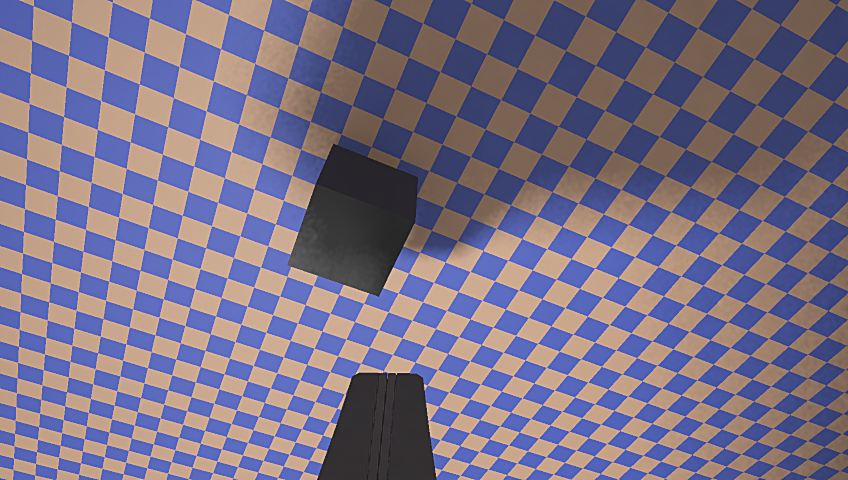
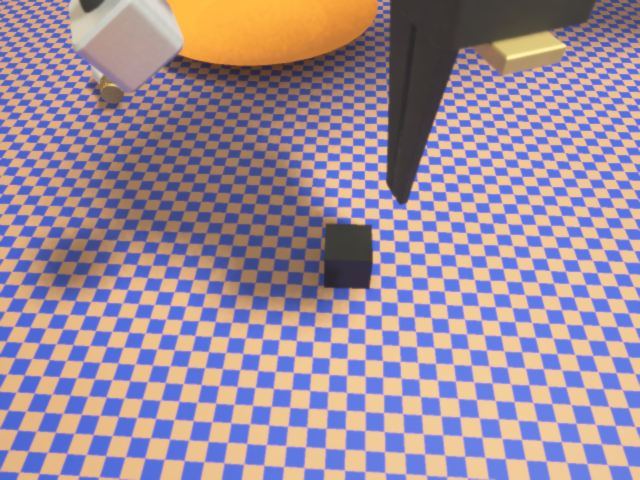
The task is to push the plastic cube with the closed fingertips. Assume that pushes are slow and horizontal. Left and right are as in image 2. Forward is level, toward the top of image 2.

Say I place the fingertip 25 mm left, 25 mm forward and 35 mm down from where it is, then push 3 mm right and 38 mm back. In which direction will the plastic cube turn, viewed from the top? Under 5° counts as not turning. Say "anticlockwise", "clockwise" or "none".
clockwise
